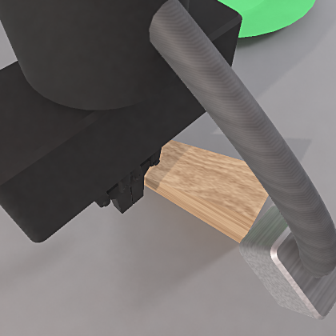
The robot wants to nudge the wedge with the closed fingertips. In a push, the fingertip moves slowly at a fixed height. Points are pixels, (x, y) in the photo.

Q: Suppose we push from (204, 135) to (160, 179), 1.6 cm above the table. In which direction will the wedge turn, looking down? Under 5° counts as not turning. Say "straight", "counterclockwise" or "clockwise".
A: counterclockwise
